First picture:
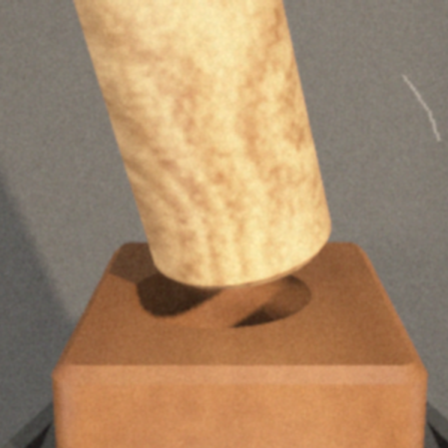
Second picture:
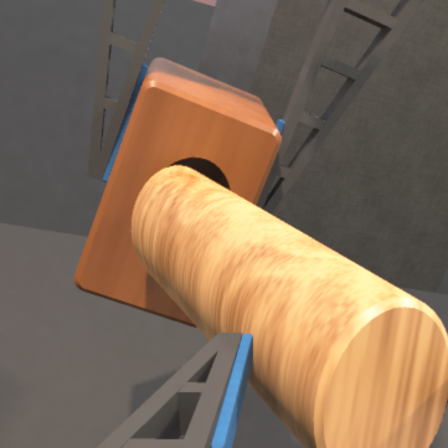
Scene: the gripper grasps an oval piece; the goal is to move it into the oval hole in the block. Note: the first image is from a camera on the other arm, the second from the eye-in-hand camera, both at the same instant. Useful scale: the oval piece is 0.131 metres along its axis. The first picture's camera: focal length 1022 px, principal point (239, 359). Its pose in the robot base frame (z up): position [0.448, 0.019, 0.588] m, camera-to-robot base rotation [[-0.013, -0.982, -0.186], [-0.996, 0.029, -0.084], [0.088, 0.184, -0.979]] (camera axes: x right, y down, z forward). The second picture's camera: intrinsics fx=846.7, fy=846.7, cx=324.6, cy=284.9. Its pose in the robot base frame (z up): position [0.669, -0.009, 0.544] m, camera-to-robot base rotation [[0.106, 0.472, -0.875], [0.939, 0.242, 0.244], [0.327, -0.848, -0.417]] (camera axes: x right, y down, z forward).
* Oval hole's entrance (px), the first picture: (220, 292)
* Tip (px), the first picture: (241, 245)
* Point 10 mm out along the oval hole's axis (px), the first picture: (220, 223)
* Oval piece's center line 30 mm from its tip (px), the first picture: (186, 35)
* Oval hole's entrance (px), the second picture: (186, 212)
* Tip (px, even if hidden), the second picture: (173, 222)
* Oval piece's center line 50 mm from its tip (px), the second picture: (227, 267)
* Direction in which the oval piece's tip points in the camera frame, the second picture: [-0.42, -0.28, 0.86]
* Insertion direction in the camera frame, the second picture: [-0.15, -0.34, 0.93]
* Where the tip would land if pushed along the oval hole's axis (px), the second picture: (173, 217)
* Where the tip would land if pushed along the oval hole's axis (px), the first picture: (241, 287)
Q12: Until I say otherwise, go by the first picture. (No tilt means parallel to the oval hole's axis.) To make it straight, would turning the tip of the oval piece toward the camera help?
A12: Yes
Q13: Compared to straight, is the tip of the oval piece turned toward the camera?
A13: No
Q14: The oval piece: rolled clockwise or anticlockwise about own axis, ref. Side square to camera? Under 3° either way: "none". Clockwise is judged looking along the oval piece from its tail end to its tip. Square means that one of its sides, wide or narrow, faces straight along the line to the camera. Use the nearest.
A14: Anticlockwise
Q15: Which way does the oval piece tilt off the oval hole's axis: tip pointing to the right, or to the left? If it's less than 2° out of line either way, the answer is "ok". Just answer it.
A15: Right
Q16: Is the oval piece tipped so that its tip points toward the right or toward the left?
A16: Its tip points toward the right.
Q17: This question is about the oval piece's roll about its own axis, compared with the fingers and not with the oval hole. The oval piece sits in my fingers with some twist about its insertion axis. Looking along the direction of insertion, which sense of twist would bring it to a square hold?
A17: Counterclockwise
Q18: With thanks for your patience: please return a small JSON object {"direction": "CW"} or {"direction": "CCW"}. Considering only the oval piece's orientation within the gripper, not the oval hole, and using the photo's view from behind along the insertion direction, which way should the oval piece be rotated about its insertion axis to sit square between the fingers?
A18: {"direction": "CCW"}
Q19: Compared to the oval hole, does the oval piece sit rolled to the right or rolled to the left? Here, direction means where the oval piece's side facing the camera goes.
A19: Right
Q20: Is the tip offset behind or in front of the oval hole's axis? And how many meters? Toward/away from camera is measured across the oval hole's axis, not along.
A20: Behind, 0.0026 m
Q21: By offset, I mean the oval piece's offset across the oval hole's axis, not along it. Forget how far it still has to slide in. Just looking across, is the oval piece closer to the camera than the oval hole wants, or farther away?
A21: farther away
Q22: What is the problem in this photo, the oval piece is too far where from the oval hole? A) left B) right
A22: B
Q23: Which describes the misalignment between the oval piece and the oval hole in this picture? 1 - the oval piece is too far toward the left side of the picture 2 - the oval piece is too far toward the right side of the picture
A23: 2
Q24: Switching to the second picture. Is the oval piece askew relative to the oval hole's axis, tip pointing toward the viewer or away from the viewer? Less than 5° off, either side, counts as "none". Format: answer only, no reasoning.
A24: none
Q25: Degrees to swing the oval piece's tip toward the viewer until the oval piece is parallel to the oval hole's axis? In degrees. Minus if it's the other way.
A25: 3.4
